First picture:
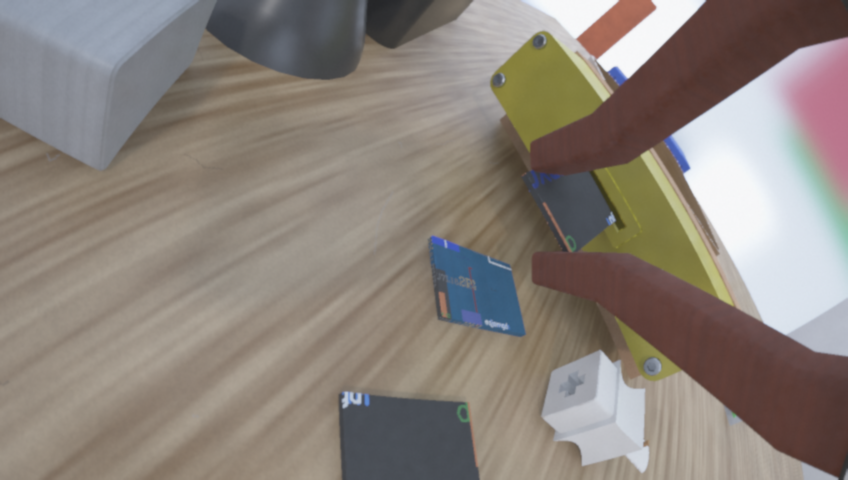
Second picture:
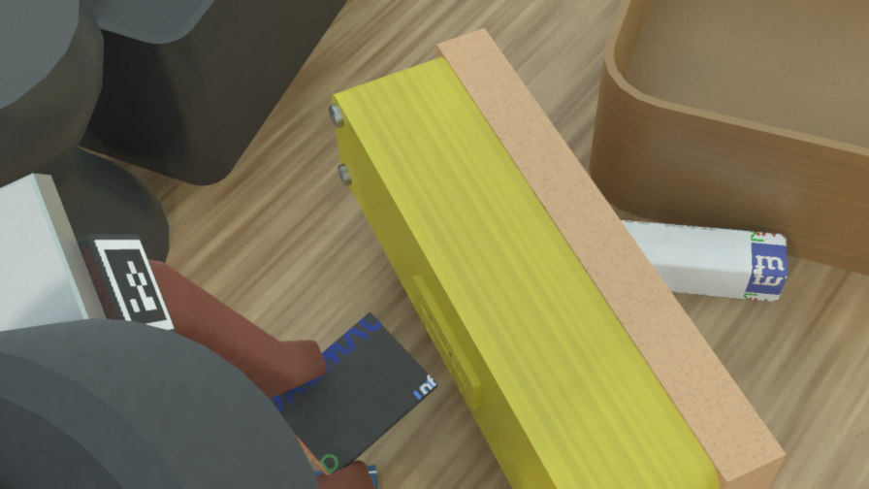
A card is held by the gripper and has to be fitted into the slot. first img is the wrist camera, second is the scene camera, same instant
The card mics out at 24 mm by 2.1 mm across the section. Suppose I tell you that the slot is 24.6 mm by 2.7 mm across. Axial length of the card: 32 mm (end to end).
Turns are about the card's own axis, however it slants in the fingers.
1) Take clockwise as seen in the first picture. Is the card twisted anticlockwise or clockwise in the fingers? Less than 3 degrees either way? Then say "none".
anticlockwise
